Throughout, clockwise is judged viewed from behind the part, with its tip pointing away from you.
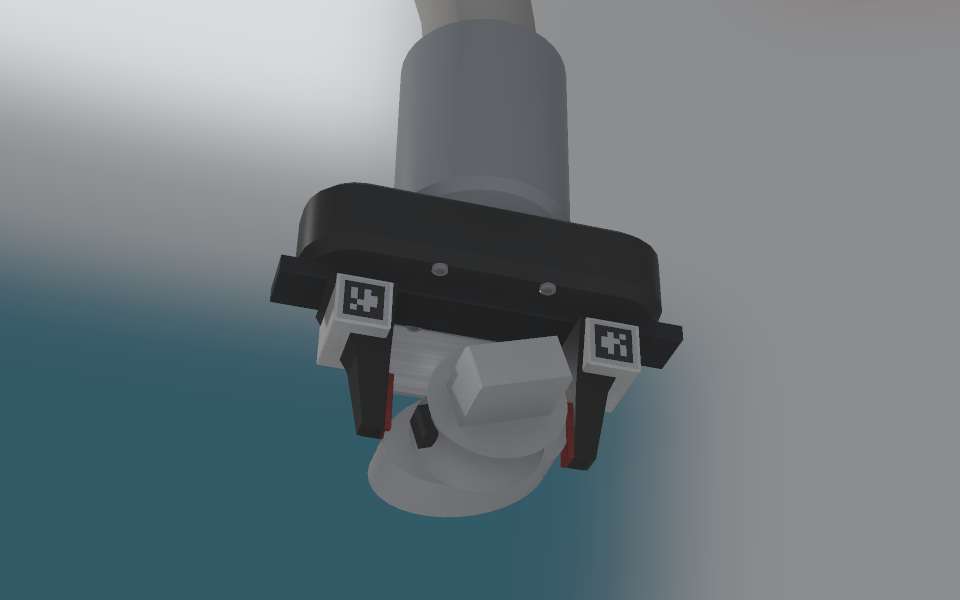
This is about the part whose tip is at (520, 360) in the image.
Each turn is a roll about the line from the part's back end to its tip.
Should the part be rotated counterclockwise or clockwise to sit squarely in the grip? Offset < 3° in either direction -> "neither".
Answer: counterclockwise

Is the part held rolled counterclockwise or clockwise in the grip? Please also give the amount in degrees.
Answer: 18° clockwise
